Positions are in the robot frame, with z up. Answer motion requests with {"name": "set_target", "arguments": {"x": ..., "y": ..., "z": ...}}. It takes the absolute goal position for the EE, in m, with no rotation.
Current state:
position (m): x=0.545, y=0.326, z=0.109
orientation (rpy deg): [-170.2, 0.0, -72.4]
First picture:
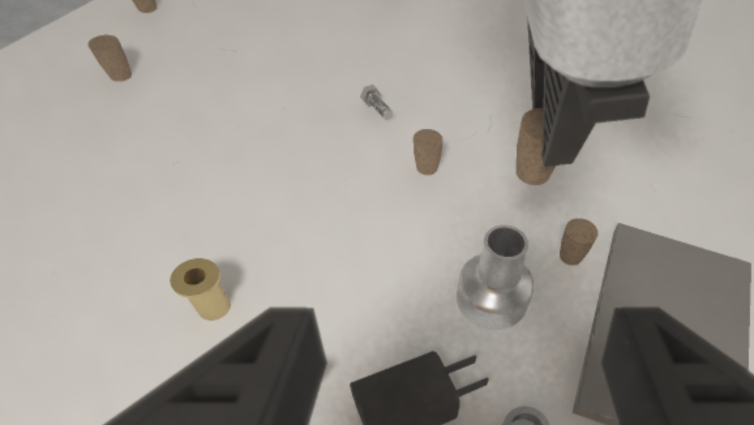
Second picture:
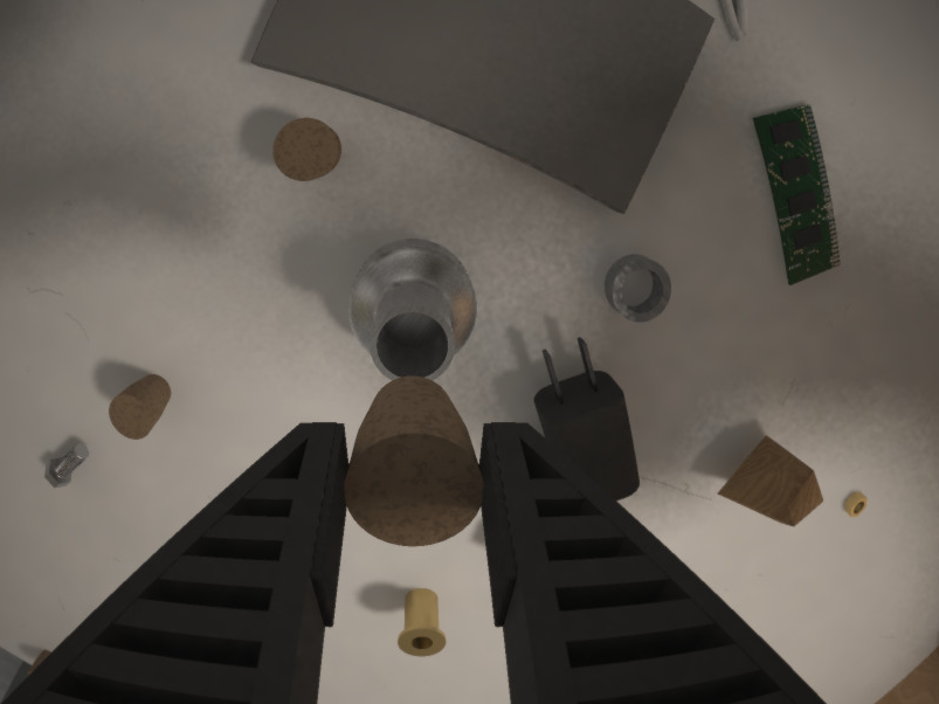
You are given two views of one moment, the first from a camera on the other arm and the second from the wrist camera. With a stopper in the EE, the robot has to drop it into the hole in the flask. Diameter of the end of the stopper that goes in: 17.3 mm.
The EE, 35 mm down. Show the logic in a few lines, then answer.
Now at x=0.545, y=0.326, z=0.109
Move by x=0.000, y=0.000, z=-0.035
x: 0.545 + 0.000 = 0.545
y: 0.326 + 0.000 = 0.326
z: 0.109 - 0.035 = 0.074
Final answer: {"name": "set_target", "arguments": {"x": 0.545, "y": 0.326, "z": 0.074}}

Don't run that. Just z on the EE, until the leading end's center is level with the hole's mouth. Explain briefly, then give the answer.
Now at x=0.545, y=0.326, z=0.109
Move by x=0.000, y=0.000, z=-0.043
x: 0.545 + 0.000 = 0.545
y: 0.326 + 0.000 = 0.326
z: 0.109 - 0.043 = 0.066
Final answer: {"name": "set_target", "arguments": {"x": 0.545, "y": 0.326, "z": 0.066}}
